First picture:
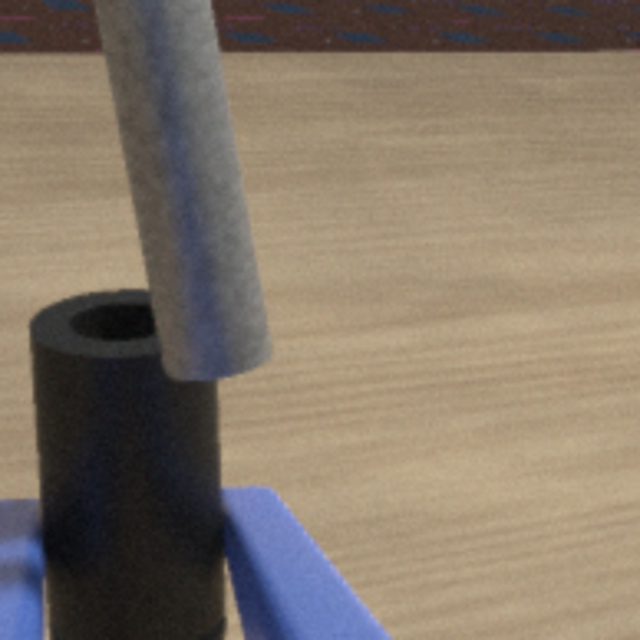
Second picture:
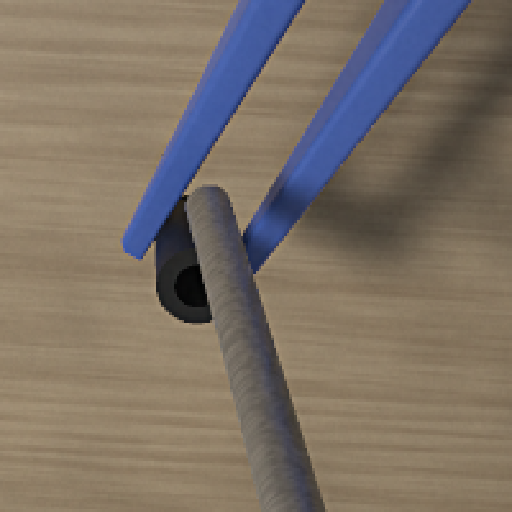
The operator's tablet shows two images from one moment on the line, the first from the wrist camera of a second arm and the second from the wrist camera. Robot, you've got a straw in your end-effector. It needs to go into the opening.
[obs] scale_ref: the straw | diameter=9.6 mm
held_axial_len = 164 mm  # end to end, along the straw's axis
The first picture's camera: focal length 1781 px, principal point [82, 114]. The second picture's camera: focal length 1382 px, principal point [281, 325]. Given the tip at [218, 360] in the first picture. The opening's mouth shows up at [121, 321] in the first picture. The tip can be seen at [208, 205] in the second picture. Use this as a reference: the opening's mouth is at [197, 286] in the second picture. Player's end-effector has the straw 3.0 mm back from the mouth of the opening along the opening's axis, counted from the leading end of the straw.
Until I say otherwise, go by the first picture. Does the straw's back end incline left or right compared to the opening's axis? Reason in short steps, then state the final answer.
Tip at [218, 360]
20 mm back along its center line: [177, 140]
If it were straight, that would be at [210, 140]
The difference has a component of 32.0 px left
At about 11.81 px/mm, that's 32.0 / 11.81 = 2.7 mm
Its back end leans asin(2.7 / 20) = 8° that way, so its tip points right
Answer: Left
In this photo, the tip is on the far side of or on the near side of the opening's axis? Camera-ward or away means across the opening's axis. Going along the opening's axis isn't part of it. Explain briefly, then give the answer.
The first picture: tip at [218, 360], opening at [121, 321]
The second picture: tip at [208, 205], opening at [197, 286]
Let g be the gap along the axis, d the offset away from the first picture's camera, and s the offset to the right in the first picture
s ≈ 8.7 mm
In the first picture it looks -3.8 mm out along the axis: 0.93 g + 0.36 d - 0.01 s = -3.8
In the second picture it looks 4.0 mm across the axis (right is positive): -0.6 d - 0.8 s = 4.0
Solving: g = 3.1 mm, d = -18.3 mm
Answer: Near side
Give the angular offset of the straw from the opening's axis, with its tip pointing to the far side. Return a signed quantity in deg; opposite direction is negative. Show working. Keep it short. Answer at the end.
If it were straight, the straw would be seen about 68° from end-on
It's seen about 71° from end-on
Its back end leans 71 - 68 = 3° to the far side, so its tip points to the near side
Answer: -3
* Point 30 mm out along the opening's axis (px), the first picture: [106, 22]
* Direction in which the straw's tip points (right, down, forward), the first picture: [0.19, 0.97, 0.18]
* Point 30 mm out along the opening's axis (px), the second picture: [204, 346]
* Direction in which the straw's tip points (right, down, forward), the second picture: [-0.17, -0.54, 0.82]
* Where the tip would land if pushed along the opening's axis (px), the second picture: [207, 200]
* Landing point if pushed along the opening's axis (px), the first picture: [219, 392]
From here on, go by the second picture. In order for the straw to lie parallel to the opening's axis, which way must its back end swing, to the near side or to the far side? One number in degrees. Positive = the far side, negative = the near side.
-8
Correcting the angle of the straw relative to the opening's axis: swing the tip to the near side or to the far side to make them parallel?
Far side
